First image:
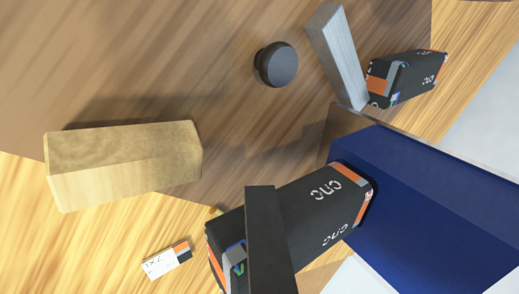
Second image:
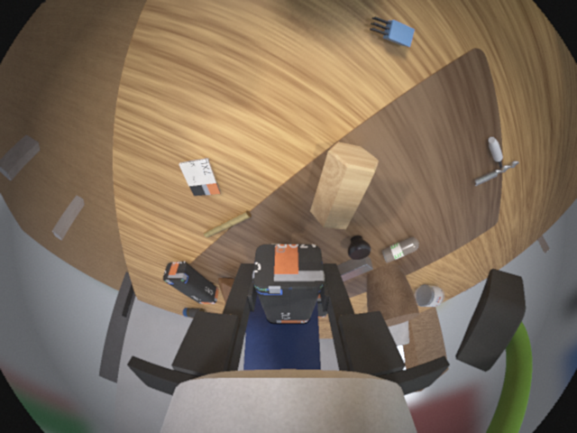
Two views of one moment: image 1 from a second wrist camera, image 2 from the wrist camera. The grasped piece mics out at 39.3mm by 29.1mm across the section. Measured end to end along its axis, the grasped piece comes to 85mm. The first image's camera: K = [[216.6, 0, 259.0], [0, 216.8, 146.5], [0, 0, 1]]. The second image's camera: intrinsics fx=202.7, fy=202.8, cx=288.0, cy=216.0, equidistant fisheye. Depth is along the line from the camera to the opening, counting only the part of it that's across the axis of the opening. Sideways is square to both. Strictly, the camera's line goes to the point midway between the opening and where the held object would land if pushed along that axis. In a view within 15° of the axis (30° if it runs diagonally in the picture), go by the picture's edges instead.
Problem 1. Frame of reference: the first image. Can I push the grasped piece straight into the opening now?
Yes. It's lined up and straight, so push it straight in.
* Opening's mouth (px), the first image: (347, 193)
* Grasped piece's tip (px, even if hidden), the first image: (344, 195)
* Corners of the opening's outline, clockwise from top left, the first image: (335, 154), (382, 183), (358, 231), (322, 200)
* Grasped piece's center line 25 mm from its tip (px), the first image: (316, 212)
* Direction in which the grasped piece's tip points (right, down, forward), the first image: [0.83, -0.27, 0.49]
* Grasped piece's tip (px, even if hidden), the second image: (288, 307)
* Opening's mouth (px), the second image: (288, 308)
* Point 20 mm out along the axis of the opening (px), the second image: (288, 302)
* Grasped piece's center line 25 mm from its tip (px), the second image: (288, 299)
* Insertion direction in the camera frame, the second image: [0.00, 0.68, 0.74]
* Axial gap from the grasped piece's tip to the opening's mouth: 3.2 mm
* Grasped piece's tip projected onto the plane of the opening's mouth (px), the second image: (288, 308)
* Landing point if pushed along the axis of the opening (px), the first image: (347, 193)
